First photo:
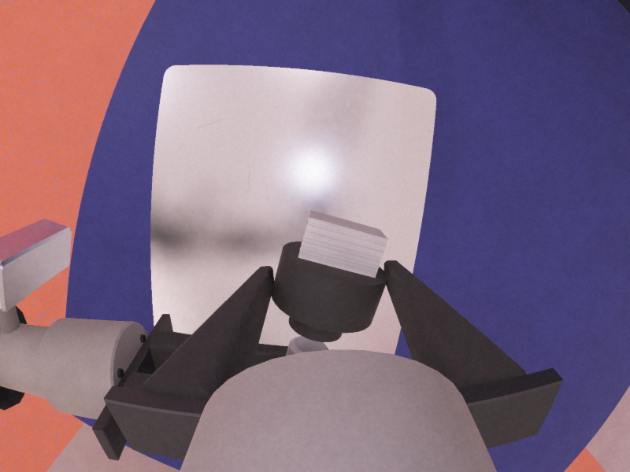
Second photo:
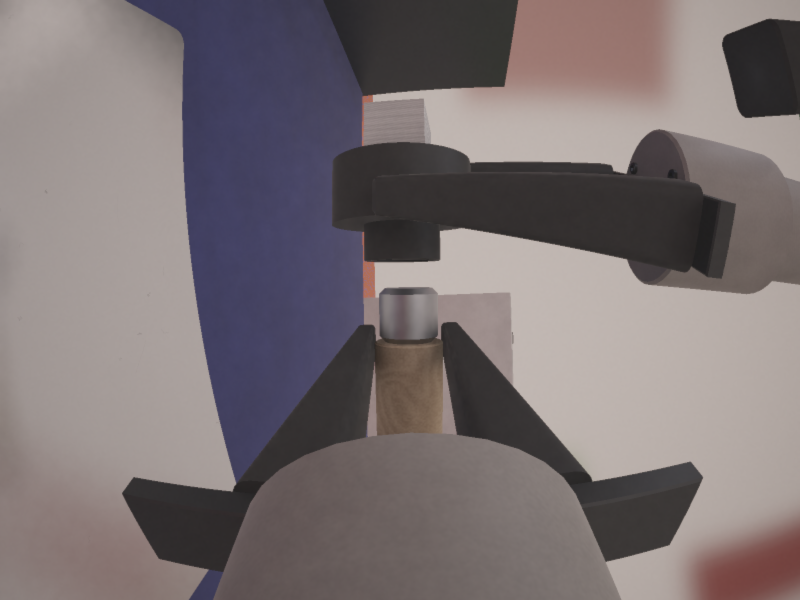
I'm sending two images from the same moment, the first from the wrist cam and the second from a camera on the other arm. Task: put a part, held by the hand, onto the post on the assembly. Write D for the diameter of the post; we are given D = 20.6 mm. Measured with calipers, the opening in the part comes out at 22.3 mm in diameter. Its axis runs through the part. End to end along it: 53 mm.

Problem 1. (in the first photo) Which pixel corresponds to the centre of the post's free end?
(310, 345)
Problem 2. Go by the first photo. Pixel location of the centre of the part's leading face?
(315, 327)
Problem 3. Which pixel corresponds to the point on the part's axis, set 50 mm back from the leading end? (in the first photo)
(345, 229)
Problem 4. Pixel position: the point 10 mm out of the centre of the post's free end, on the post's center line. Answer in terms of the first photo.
(315, 328)
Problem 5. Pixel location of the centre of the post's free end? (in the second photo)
(408, 287)
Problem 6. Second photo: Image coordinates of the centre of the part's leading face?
(402, 260)
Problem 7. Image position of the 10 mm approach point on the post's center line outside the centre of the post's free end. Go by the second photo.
(408, 259)
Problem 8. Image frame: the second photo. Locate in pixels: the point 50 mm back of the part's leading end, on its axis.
(400, 125)
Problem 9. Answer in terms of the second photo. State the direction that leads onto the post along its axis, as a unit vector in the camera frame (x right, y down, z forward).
[0.01, 1.00, 0.06]
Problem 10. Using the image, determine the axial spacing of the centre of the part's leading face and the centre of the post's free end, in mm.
9 mm
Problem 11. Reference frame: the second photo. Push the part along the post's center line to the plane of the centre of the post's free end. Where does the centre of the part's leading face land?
(402, 287)
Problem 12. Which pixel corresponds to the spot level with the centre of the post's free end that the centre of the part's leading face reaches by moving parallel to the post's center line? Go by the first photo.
(310, 342)
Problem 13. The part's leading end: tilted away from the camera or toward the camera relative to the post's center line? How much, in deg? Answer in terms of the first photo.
0 deg
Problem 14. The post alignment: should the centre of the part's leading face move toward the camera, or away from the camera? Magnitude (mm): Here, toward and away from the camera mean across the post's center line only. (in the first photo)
toward, 2 mm
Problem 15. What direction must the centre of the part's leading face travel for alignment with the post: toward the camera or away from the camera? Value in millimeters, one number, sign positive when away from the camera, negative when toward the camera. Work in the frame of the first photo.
-2
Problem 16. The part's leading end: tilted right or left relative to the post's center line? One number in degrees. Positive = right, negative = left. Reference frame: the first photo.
-1
